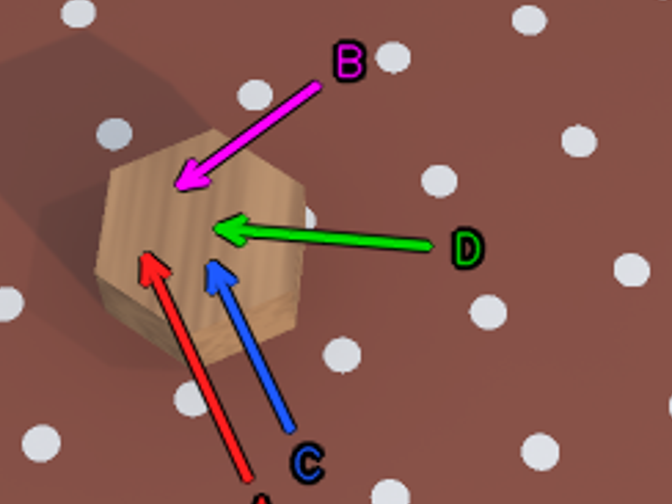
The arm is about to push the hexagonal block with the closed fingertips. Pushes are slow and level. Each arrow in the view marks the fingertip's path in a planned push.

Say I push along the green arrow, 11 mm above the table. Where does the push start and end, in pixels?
From (427, 246) to (220, 228)

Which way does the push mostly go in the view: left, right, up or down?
left

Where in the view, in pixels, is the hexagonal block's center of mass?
(203, 249)

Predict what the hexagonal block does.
It slides, and turns counterclockwise by about 20° (seen from above).
